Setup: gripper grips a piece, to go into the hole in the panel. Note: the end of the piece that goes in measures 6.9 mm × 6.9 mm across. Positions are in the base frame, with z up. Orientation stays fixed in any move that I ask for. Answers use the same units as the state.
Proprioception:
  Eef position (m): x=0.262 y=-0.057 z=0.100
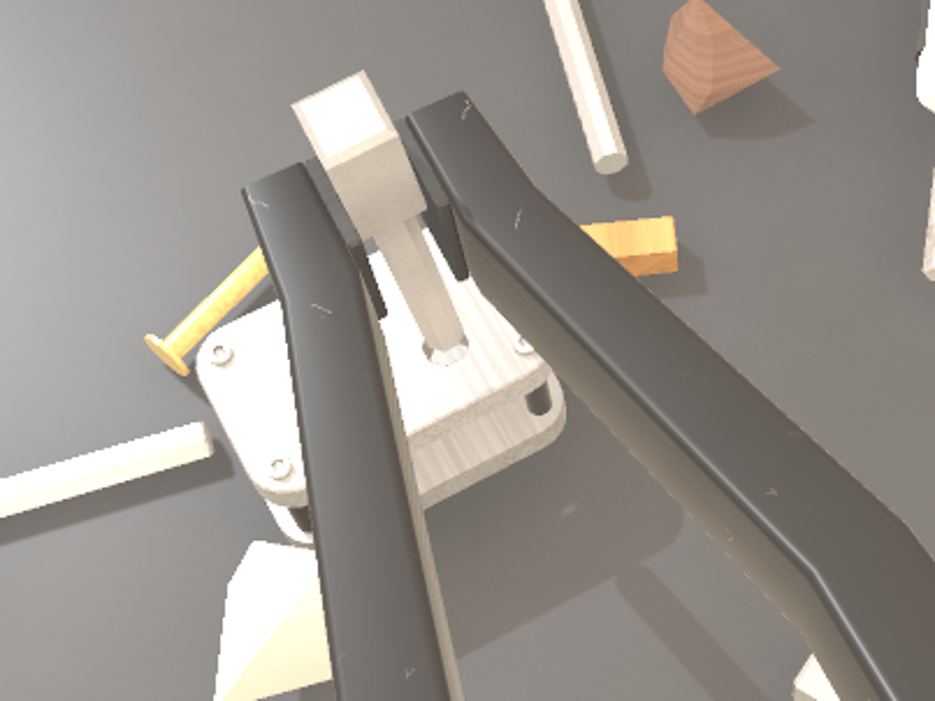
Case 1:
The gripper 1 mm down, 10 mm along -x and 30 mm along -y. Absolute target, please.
x=0.252 y=-0.087 z=0.099
